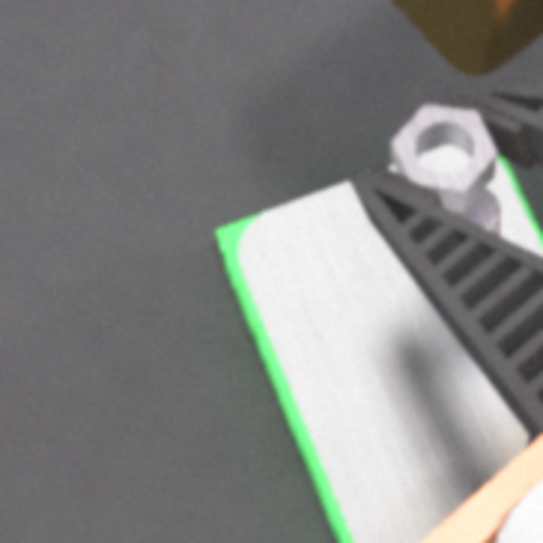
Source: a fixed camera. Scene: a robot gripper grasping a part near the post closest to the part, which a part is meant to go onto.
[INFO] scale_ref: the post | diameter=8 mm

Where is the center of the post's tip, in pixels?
[473, 207]
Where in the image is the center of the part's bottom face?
[444, 171]
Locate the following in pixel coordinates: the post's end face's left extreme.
[447, 208]
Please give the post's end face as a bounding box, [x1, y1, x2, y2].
[447, 183, 500, 231]
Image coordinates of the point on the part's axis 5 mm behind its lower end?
[444, 153]
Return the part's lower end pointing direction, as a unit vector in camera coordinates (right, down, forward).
[0.00, 0.38, 0.92]
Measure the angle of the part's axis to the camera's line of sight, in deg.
30
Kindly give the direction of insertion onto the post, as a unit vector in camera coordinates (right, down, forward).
[0.03, 0.35, 0.94]
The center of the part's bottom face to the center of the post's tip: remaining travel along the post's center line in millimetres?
2.1 mm
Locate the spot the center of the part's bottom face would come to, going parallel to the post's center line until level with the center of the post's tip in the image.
[444, 178]
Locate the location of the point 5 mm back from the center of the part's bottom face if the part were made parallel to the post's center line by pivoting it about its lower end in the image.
[443, 154]
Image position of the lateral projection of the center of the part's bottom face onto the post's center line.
[473, 201]
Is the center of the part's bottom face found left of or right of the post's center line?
left
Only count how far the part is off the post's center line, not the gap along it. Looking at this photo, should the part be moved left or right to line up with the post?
It should be moved right.
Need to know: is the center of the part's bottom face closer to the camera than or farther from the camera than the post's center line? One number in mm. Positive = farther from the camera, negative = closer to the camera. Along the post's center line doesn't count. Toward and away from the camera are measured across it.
4.8
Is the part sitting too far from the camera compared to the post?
Yes
